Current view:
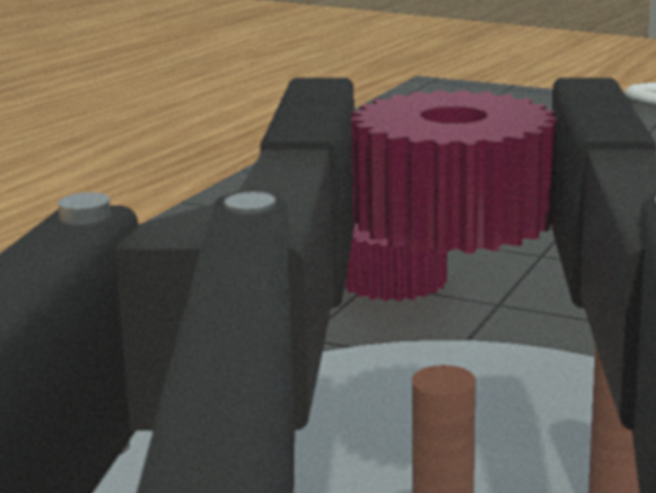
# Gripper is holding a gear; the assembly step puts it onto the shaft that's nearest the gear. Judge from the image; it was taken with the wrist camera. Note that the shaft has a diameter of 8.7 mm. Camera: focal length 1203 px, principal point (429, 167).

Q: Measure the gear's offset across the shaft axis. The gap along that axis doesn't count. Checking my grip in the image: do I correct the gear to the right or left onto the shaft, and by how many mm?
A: Left, 1.2 mm
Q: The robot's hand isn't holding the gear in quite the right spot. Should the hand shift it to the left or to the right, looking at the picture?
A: It should shift it to the left.
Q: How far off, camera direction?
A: 8.4 mm too far from the camera.
